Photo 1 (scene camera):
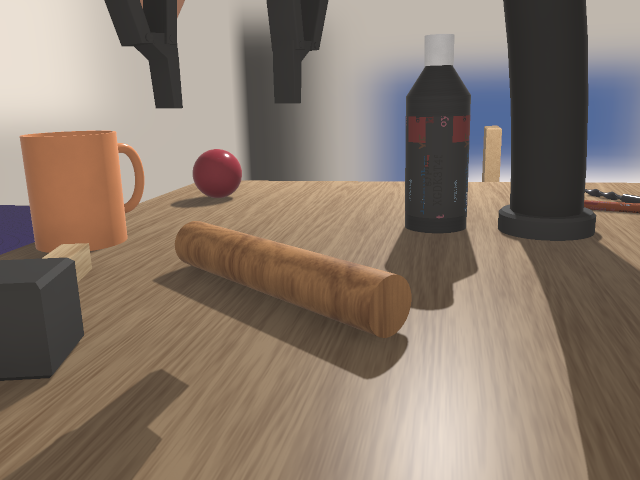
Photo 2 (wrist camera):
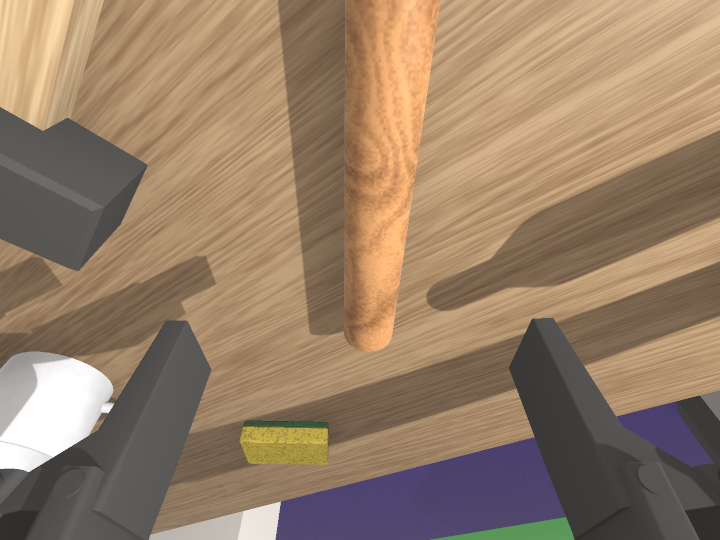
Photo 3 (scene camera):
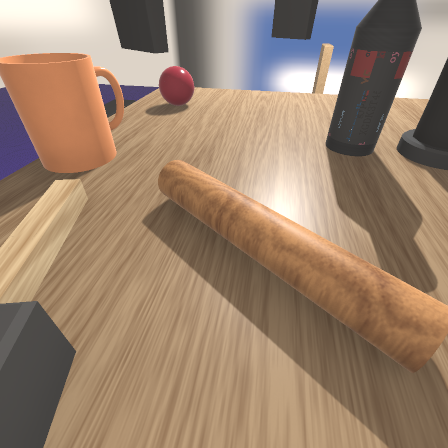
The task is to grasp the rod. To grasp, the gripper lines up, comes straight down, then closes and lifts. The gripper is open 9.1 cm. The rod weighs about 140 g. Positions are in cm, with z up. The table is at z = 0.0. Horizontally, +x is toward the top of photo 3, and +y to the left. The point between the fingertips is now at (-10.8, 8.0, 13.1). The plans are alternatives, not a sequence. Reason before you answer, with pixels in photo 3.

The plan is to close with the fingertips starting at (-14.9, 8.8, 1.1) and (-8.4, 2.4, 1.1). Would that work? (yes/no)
Open fingertips: (217, 273) and (294, 214)
Their height above the table: 1.1 cm
Way in: clear.
The fingers overlap it by 2.6 cm from their tips.
Width at the pads: 3.7 cm
Once gripped, the pads press on it head-on.
Weight: about 140 g
Center of mass: (261, 233), 0.0 cm horizontally from the middle of where it's gripped
The pads can hold that.
Answer: yes

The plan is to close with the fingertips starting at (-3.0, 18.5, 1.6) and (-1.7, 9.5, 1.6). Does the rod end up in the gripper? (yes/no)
Open fingertips: (122, 176) and (213, 171)
Their height above the table: 1.6 cm
Way in: clear.
The fingers overlap it by 1.9 cm from their tips.
They only catch its edge, so the first finger pushes it aside.
Answer: no

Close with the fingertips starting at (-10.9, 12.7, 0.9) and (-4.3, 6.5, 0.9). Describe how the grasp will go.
Open fingertips: (167, 234) and (243, 189)
Their height above the table: 0.9 cm
Way in: clear.
The fingers overlap it by 2.8 cm from their tips.
Width at the pads: 3.7 cm
Once gripped, the pads press on it head-on.
Weight: about 140 g
Center of mass: (261, 233), 5.7 cm horizontally from the middle of where it's gripped
The pads can hold that.
Answer: It's held firmly, and lifts cleanly.

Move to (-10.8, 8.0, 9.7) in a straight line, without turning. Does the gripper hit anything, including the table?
Path of the gripper's tip: (233, 42) to (231, 116)
Height above the table: 13.1 cm to 9.7 cm
Nothing is in the way.
Answer: No.

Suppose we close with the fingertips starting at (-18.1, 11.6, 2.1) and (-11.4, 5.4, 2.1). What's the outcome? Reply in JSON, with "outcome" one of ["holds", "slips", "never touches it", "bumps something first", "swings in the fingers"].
Open fingertips: (162, 310) and (265, 228)
Their height above the table: 2.1 cm
Way in: a finger hits the rod at (254, 204).
Answer: {"outcome": "bumps something first"}
